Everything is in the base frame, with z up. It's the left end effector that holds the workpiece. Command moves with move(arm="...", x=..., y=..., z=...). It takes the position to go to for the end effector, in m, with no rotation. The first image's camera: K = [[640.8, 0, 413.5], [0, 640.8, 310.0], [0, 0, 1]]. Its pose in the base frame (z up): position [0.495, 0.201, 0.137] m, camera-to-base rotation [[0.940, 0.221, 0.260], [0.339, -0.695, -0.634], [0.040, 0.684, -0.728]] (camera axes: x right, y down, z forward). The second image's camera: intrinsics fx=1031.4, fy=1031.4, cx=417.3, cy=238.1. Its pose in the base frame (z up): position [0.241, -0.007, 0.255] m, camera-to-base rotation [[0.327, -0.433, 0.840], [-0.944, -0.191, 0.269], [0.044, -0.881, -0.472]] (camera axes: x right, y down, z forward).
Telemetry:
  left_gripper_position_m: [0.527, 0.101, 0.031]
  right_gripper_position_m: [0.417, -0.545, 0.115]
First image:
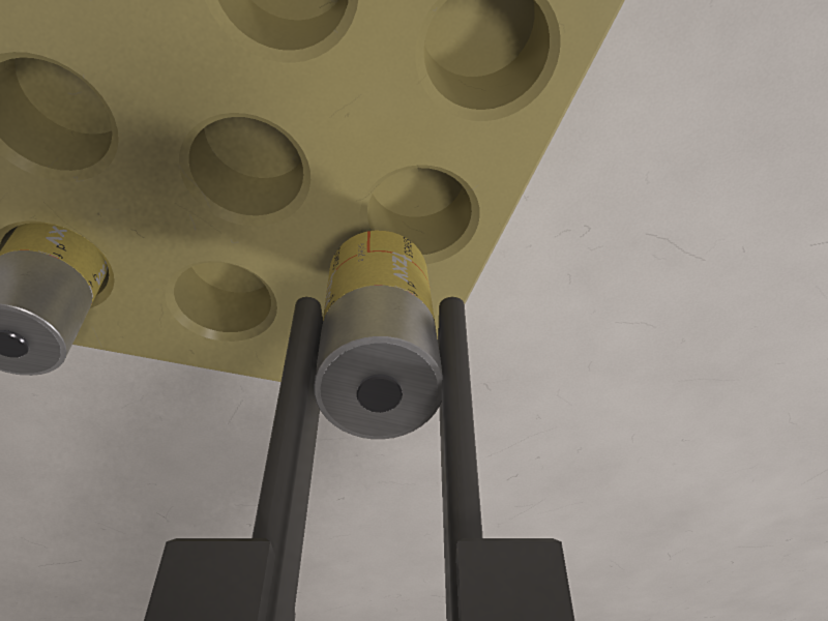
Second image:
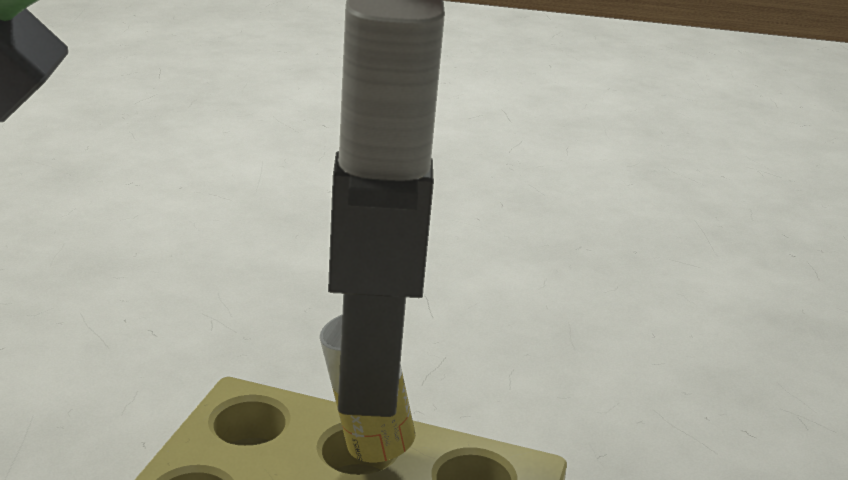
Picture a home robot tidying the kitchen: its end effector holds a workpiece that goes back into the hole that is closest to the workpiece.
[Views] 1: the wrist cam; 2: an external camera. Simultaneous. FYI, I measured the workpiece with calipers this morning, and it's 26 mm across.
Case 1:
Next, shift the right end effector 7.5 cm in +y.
move(arm="right", x=0.417, y=-0.470, z=0.115)
